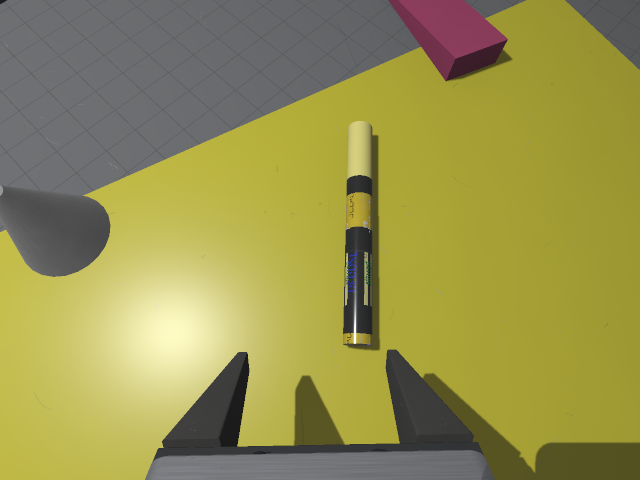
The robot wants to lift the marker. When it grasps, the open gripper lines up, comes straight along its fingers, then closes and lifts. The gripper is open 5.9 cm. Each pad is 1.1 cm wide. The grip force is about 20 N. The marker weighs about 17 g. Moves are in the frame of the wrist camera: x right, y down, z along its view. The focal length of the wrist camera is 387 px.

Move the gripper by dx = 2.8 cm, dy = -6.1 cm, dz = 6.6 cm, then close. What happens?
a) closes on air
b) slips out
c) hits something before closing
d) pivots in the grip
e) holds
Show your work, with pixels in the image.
Open fingertips: [315, 224] and [414, 223]
Their height above the table: 1.0 cm
Way in: clear.
The fingers overlap it by 1.4 cm from their tips.
Width at the pads: 1.5 cm
Once gripped, the pads press on it head-on.
Weight: about 17 g
Center of mass: [358, 224]
The pads can hold that.
Answer: e

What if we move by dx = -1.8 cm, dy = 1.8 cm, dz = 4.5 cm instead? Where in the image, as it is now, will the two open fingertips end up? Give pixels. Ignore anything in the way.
[231, 368] and [339, 366]

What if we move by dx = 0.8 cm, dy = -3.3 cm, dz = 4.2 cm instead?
[277, 276] and [386, 274]

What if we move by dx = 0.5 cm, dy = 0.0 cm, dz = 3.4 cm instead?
[271, 339] and [385, 338]

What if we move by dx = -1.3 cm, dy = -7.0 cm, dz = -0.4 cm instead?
[215, 195] and [356, 193]

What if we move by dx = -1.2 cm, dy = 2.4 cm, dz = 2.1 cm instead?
[232, 397] and [354, 394]

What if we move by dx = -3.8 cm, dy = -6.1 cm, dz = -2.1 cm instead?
[135, 215] and [293, 213]

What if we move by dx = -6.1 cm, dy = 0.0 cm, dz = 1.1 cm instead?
[118, 353] and [248, 351]
